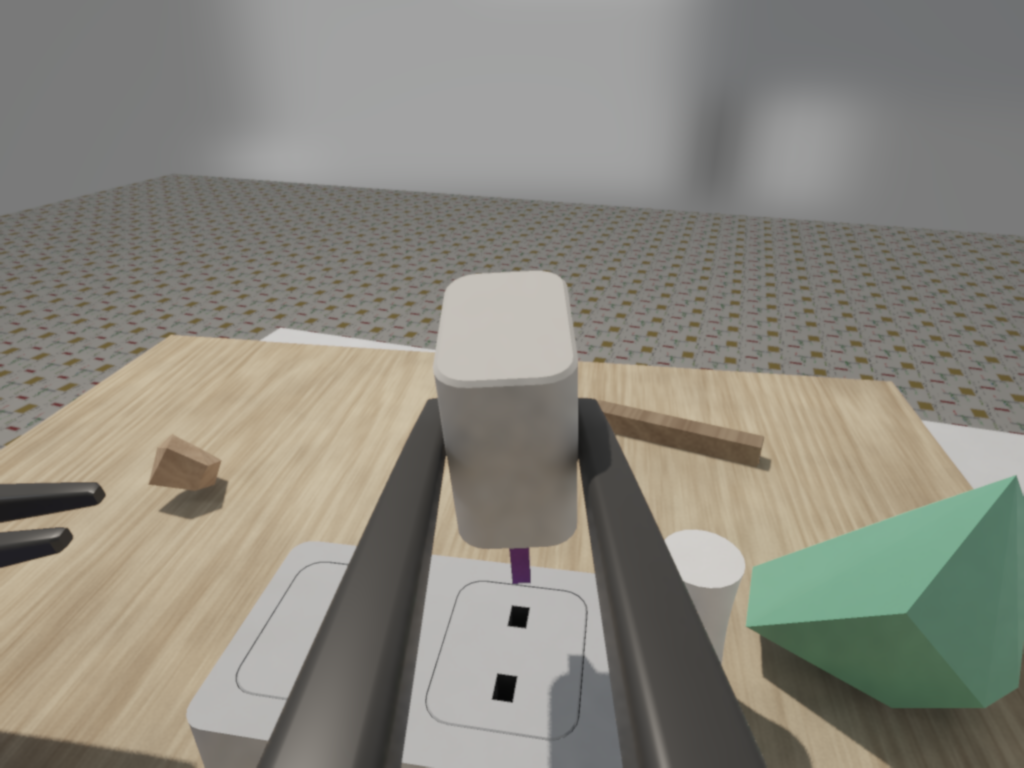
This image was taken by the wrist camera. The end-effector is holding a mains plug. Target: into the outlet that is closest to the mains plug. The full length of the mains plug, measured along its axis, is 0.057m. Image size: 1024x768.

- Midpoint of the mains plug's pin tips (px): (520, 532)
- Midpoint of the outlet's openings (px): (512, 650)
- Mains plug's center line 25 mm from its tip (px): (514, 451)
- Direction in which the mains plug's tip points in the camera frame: [0.06, 0.80, 0.59]
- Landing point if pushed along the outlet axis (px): (519, 647)
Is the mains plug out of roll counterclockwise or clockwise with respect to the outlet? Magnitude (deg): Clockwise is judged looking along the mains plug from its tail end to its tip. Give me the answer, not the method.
9° counterclockwise
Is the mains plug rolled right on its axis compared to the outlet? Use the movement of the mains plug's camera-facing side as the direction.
Yes
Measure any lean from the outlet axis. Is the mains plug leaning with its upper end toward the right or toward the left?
Its upper end is leaning toward the left.
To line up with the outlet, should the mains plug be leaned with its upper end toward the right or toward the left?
Its upper end should be leaned toward the right.
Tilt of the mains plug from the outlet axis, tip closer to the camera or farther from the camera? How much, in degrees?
8° farther
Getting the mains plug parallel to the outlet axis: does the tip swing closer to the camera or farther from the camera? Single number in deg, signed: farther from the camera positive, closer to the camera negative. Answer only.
-8
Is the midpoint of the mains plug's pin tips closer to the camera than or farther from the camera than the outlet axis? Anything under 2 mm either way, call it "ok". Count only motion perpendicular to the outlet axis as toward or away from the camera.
ok
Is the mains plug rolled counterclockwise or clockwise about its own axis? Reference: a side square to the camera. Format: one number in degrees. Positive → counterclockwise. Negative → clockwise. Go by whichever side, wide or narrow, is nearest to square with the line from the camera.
-2
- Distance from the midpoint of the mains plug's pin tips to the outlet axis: 2.1 mm
